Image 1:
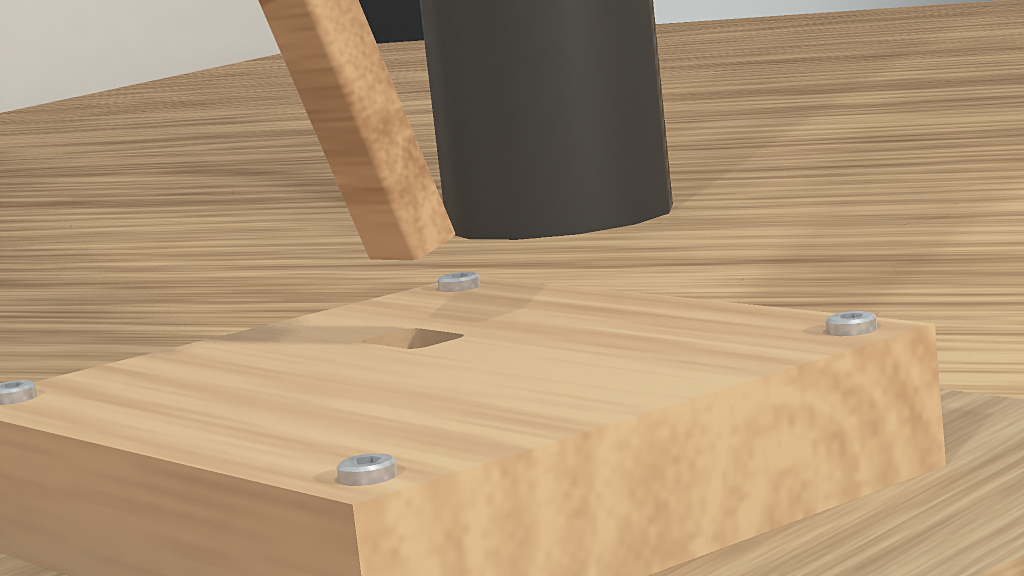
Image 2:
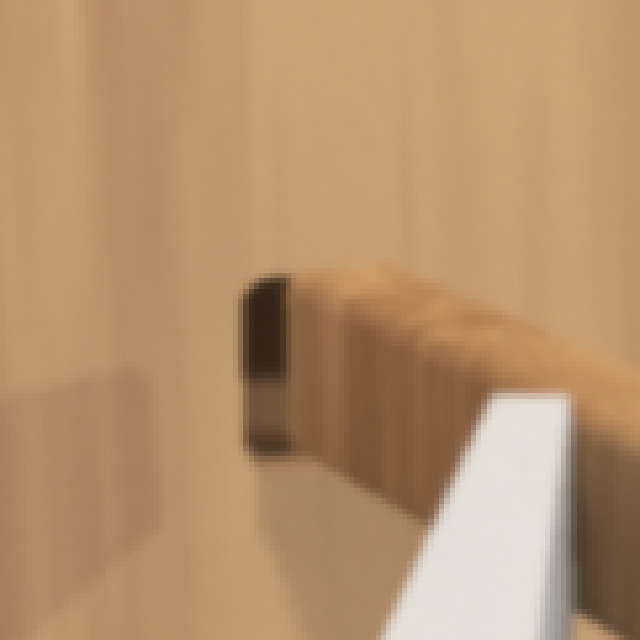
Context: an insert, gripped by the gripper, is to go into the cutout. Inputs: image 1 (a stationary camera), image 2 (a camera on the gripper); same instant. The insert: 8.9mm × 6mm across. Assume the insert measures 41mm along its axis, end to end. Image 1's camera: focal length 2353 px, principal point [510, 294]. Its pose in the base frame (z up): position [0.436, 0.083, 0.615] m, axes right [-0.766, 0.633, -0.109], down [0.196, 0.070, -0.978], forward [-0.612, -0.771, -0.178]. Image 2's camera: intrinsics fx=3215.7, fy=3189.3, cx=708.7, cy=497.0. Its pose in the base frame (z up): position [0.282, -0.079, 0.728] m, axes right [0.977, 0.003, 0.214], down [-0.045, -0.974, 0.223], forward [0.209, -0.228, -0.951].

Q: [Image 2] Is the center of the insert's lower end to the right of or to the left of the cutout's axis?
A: Right
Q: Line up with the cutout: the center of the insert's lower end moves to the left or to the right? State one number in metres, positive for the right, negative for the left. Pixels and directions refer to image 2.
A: -0.0006
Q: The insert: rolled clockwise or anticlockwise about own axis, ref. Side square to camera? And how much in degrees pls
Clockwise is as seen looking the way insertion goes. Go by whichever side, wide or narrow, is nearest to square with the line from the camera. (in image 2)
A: 30° anticlockwise
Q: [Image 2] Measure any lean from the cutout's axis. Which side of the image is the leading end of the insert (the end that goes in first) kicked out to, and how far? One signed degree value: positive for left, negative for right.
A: 17°
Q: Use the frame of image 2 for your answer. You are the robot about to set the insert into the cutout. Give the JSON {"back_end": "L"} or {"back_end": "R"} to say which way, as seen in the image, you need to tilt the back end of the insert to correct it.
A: {"back_end": "L"}
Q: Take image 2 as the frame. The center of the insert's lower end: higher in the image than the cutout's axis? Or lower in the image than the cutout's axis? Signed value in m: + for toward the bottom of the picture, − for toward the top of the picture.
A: -0.0026
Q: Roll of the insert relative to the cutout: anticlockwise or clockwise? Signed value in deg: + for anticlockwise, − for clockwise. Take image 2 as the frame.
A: 0
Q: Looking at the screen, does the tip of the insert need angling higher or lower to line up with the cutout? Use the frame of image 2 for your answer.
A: Lower
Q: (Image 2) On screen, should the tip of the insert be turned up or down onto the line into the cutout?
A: down
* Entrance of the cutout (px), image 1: [412, 338]
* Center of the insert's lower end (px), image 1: [411, 246]
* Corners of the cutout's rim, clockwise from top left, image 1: [355, 341], [410, 327], [470, 335], [414, 350]
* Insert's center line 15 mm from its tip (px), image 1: [355, 112]
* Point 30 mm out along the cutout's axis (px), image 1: [378, 48]
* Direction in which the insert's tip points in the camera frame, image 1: [0.36, 0.88, 0.32]
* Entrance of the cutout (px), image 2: [314, 374]
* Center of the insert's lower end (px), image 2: [347, 358]
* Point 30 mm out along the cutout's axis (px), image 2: [384, 508]
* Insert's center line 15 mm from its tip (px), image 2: [486, 428]
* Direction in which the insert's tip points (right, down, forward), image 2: [-0.50, -0.24, 0.83]
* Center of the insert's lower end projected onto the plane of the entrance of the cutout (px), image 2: [325, 322]
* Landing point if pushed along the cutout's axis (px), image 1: [423, 341]
